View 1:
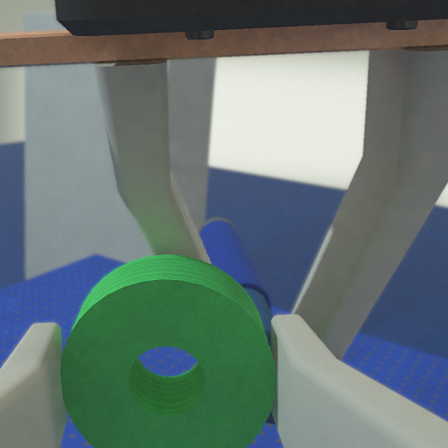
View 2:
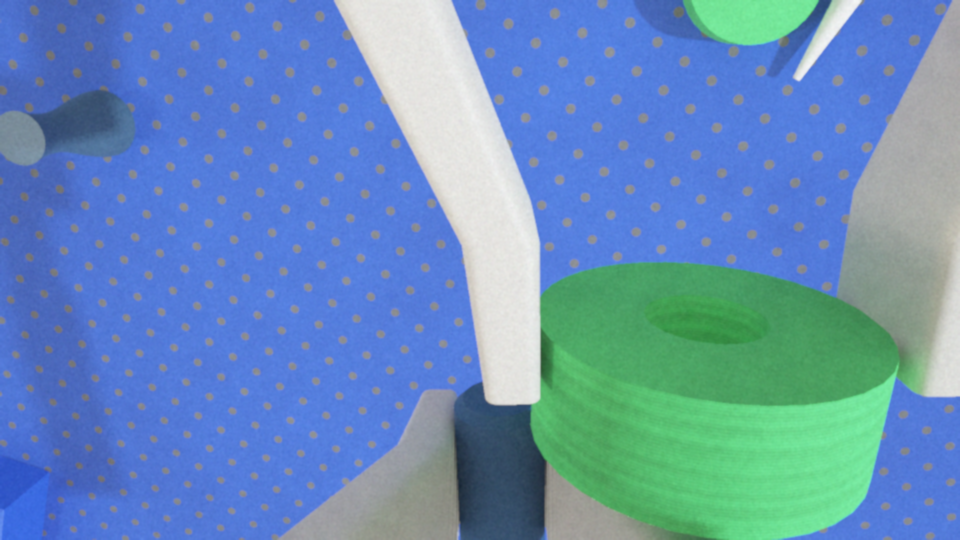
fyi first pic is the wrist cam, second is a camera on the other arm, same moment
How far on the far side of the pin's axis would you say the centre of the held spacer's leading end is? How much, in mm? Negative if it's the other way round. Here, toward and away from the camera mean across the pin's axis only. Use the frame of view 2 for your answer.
-12
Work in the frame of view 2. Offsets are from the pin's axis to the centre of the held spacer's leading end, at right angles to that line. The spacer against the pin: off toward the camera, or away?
toward the camera
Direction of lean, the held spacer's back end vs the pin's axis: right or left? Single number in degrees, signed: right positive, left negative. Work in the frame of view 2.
3
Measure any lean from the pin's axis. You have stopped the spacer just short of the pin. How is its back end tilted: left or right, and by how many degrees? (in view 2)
Right, 3°
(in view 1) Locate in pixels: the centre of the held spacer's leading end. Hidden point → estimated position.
(168, 345)
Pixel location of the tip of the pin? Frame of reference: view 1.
(278, 400)
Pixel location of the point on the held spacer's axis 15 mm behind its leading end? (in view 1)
(166, 380)
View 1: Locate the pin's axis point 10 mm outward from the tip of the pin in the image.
(288, 425)
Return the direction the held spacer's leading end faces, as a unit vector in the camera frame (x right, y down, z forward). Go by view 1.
[0.07, -0.23, 0.97]
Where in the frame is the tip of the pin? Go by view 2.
(499, 396)
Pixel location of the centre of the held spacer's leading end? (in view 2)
(690, 430)
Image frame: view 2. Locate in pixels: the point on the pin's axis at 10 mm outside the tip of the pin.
(497, 336)
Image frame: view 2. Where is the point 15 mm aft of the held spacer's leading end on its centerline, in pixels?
(705, 323)
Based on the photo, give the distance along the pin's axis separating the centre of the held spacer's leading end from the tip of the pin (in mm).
4 mm
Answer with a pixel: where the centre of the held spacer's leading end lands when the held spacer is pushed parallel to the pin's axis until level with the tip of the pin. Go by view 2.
(688, 455)
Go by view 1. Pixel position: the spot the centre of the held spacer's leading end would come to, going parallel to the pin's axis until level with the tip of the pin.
(168, 337)
